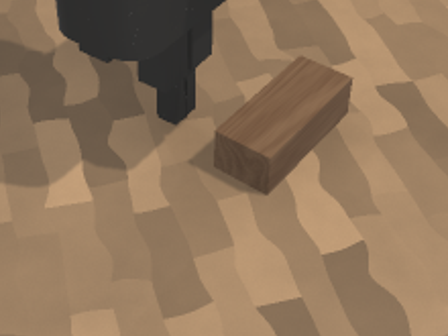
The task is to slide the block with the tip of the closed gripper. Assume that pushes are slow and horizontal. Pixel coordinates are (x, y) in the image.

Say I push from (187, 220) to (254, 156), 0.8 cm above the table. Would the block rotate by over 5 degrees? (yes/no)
no
